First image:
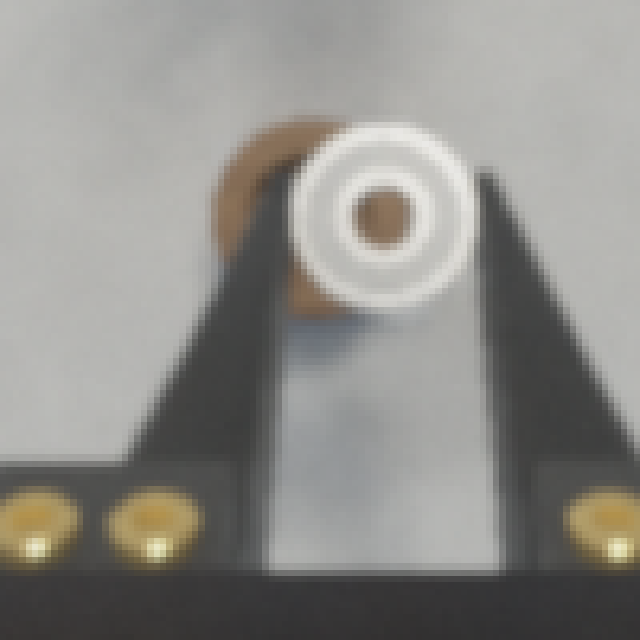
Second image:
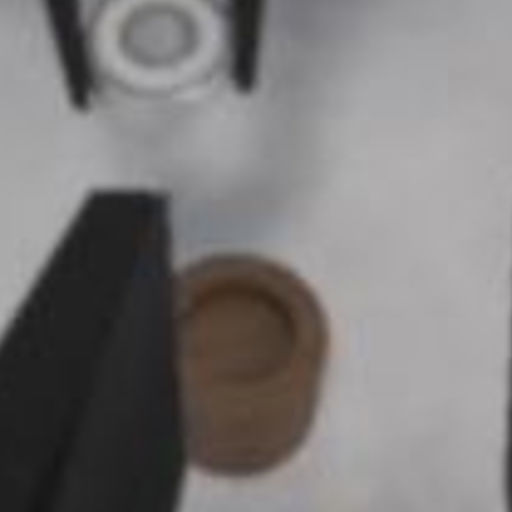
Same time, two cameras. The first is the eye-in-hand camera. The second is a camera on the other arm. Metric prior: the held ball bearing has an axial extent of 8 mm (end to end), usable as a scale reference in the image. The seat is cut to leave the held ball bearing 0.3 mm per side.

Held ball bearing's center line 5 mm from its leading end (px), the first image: (384, 218)
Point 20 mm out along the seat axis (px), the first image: (302, 205)
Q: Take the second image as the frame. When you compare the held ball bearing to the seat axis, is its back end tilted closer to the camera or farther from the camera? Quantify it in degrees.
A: Closer, 2 degrees
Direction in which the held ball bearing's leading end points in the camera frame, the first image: [0.00, 0.12, 0.99]
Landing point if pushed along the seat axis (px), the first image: (386, 257)
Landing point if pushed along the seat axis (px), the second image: (163, 308)
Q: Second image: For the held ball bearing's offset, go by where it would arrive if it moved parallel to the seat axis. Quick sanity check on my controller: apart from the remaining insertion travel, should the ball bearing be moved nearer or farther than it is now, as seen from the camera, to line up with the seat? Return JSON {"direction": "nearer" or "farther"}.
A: {"direction": "nearer"}
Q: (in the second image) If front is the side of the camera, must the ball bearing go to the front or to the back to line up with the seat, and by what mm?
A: To the front, 4.5 mm.
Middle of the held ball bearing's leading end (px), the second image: (159, 67)
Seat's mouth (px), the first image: (309, 216)
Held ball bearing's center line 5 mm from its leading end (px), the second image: (159, 46)
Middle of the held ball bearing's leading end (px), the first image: (384, 223)
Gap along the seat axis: 71.9 mm
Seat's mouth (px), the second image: (238, 332)
